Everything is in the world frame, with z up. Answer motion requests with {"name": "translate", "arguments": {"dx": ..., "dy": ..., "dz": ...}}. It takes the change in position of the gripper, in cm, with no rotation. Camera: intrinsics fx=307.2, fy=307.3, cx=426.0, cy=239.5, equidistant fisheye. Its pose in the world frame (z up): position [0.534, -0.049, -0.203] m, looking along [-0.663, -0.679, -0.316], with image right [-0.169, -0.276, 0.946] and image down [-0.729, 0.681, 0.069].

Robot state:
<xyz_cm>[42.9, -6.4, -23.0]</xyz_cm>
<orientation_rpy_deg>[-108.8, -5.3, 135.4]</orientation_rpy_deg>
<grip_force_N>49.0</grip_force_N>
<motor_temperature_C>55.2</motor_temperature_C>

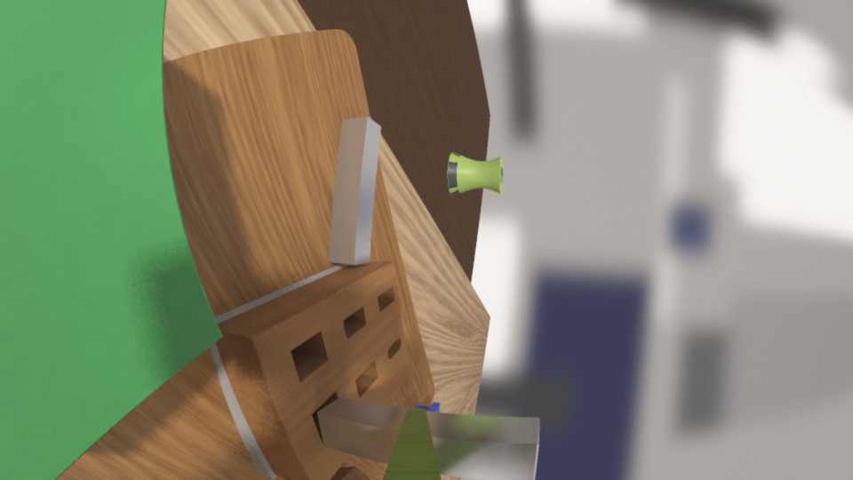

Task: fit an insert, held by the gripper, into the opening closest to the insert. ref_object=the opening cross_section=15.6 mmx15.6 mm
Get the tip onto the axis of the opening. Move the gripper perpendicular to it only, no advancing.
{"name": "translate", "arguments": {"dx": 0.0, "dy": -0.1, "dz": 0.0}}
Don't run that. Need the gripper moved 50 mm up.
{"name": "translate", "arguments": {"dx": 0.0, "dy": 0.0, "dz": 5.0}}
